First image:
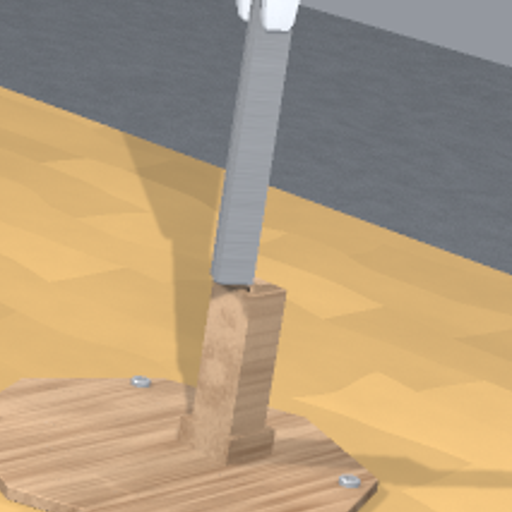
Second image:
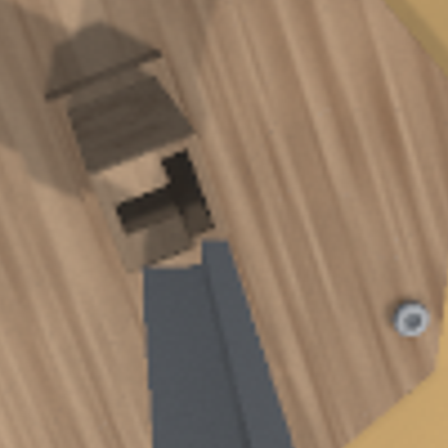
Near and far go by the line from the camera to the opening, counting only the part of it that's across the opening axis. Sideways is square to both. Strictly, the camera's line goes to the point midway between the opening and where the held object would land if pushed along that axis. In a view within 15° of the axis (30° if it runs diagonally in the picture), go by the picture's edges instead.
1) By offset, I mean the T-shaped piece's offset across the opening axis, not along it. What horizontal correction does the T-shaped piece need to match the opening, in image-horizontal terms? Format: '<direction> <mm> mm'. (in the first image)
right 6.1 mm
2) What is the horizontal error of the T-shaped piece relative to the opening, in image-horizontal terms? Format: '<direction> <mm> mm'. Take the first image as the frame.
left 6.1 mm
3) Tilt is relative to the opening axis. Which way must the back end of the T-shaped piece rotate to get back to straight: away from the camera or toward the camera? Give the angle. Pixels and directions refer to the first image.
Toward the camera, 6°
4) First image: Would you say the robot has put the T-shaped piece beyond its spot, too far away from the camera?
No
